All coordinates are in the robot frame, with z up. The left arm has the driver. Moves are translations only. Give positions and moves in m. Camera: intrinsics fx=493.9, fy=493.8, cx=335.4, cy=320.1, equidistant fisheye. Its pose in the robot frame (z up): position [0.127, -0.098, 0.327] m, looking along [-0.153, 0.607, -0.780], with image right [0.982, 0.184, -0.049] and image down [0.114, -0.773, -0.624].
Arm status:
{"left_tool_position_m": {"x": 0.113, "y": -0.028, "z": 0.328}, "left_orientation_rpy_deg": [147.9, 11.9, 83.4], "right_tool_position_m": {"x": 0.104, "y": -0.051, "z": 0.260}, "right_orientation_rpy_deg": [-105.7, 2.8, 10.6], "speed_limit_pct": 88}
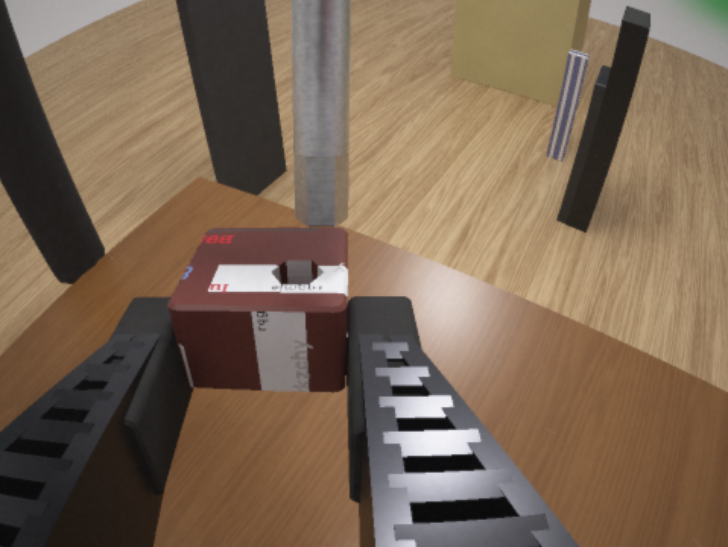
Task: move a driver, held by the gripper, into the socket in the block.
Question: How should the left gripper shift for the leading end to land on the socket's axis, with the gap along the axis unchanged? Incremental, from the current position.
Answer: {"x": -0.004, "y": 0.000, "z": 0.000}
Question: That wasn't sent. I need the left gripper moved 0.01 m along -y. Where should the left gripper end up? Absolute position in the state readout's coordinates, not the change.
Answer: {"x": 0.113, "y": -0.038, "z": 0.328}
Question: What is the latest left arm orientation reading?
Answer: [147.9, 11.9, 83.4]
